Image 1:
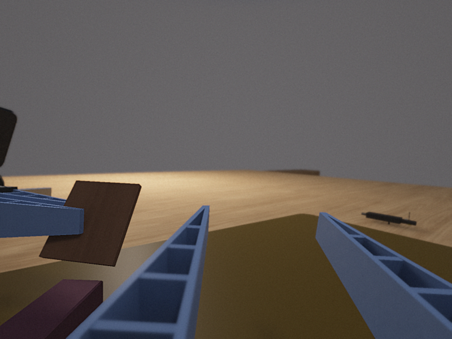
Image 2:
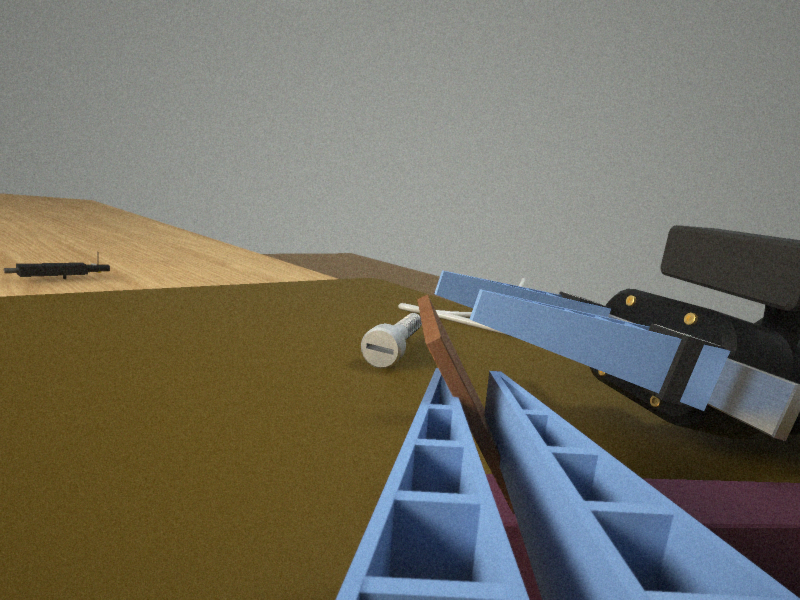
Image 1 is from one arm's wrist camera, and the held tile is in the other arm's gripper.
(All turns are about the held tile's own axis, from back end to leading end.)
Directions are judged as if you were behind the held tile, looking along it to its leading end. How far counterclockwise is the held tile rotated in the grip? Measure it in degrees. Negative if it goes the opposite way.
30
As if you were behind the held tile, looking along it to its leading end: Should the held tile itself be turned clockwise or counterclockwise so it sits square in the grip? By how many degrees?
clockwise, 30°
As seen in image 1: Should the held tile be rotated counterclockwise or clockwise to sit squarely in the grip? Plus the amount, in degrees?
counterclockwise, 30°
